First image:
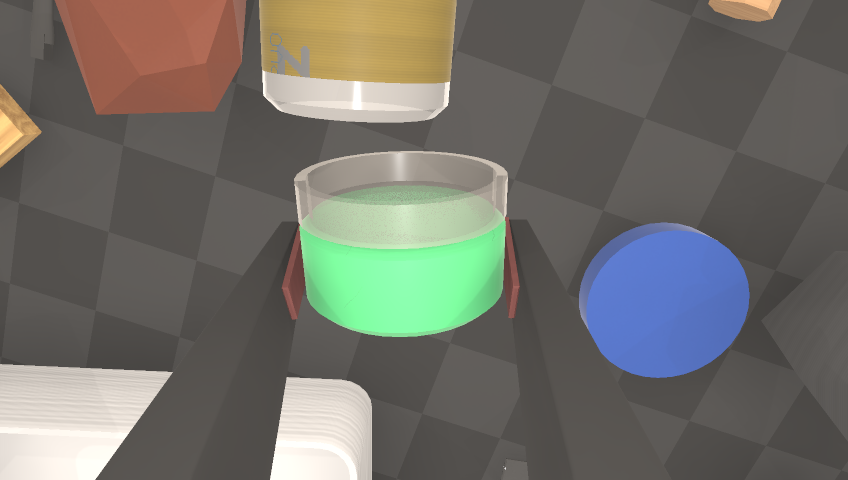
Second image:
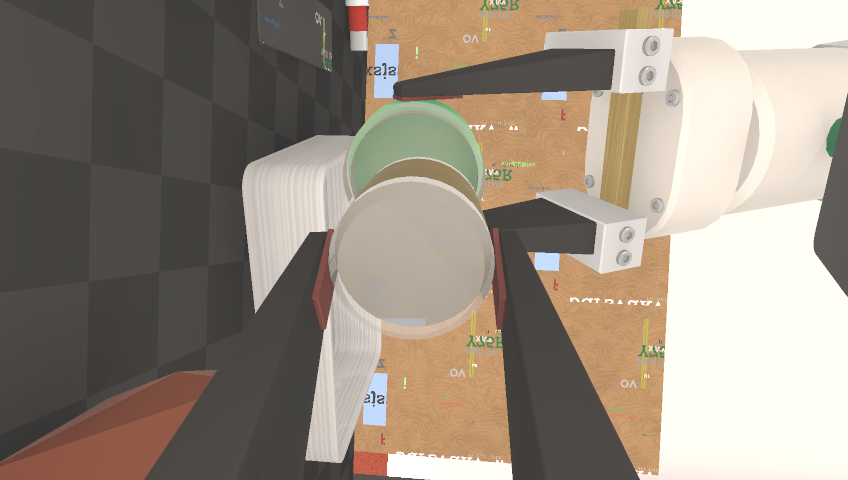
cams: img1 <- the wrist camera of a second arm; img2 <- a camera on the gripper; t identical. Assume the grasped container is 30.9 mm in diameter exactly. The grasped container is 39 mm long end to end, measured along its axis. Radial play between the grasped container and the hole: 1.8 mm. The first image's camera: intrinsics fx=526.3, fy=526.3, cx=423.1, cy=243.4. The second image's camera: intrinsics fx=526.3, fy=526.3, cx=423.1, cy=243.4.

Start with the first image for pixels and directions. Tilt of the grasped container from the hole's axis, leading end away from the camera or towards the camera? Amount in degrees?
Towards, 1°

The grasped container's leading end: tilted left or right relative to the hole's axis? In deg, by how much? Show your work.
Leading end at [357, 110]
10 mm back along its center line: [358, 48]
If it were straight, that would be at [353, 48]
The difference has a component of 5.0 px right
At about 6.1 px/mm, that's 5.0 / 6.1 = 0.8 mm
Its tail end leans asin(0.8 / 10) = 5° that way, so its leading end points left
Answer: Left, 5°

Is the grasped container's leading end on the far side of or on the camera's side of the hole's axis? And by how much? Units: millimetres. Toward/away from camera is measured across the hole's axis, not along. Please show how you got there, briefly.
The first image: leading end at [357, 110], hole at [401, 173]
The second image: leading end at [419, 217], hole at [414, 178]
Let g be the gap along the axis, d the offset away from the first image's camera, and s the offset to the right in the first image
s ≈ -7.3 mm
In the first image it looks 10.9 mm out along the axis: 0.97 g + 0.25 d + 0.01 s = 10.9
In the second image it looks 2.6 mm across the axis (right is positive): -0.97 d - 0.25 s = 2.6
Solving: g = 11.5 mm, d = -0.8 mm
Answer: Camera's side, 0.8 mm

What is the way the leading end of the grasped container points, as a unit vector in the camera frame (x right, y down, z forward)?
[-0.06, 0.93, 0.36]

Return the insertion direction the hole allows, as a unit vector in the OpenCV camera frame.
[0.02, 0.93, 0.37]

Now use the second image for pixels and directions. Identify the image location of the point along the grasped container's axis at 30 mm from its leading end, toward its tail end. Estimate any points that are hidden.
[413, 252]

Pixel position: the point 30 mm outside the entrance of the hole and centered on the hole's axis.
[409, 212]

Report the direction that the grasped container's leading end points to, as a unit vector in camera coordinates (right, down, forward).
[0.03, -0.28, 0.96]

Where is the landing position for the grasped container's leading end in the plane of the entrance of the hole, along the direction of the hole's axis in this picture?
[420, 203]

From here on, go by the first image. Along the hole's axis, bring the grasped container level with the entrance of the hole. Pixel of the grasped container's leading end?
[361, 175]

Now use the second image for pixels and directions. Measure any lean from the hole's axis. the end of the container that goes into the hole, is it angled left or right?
right
